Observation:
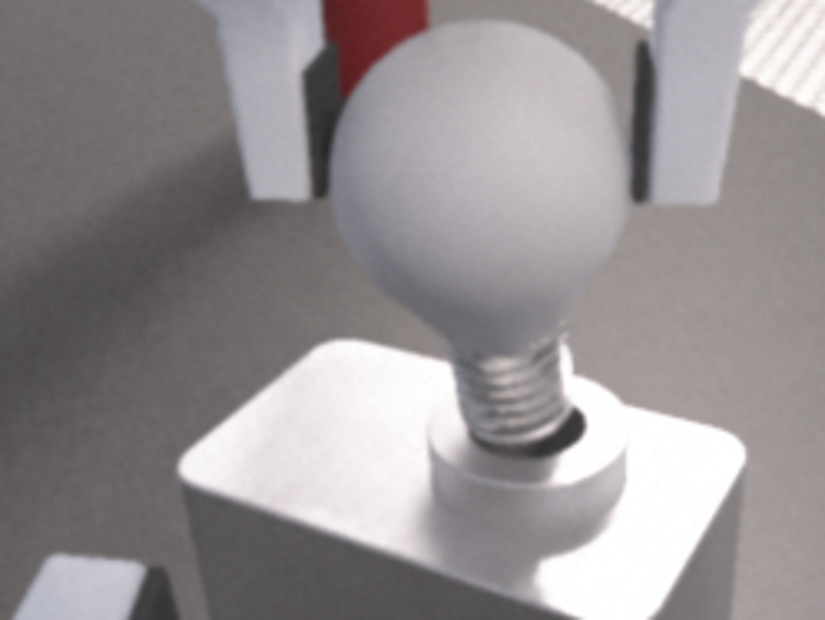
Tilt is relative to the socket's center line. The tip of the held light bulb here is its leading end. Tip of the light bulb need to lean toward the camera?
Yes

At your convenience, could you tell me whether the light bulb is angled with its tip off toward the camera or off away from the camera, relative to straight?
Away

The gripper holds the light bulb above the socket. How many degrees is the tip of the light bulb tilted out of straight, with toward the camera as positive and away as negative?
-9°

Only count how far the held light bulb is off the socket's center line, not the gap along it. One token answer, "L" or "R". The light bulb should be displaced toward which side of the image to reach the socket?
R

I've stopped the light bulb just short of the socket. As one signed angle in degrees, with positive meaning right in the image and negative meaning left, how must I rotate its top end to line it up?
5°

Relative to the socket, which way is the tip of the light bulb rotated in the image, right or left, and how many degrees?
Right, 5 degrees
